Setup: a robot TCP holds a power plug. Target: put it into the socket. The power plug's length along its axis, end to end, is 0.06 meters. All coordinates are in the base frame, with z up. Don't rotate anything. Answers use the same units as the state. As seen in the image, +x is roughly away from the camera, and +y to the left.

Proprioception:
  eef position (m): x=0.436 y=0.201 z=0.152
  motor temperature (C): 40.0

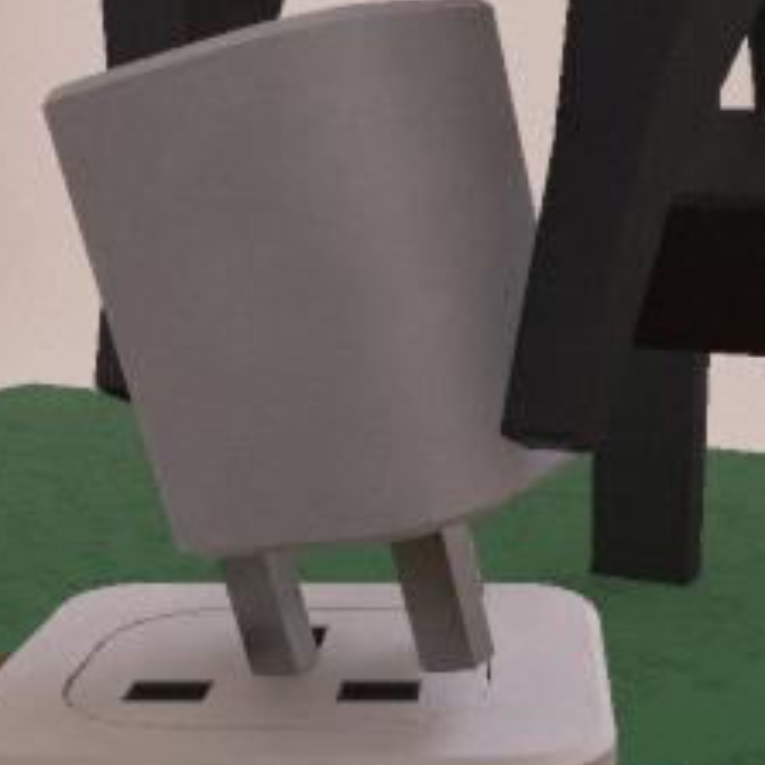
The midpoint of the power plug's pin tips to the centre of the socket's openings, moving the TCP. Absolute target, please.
x=0.438 y=0.216 z=0.148
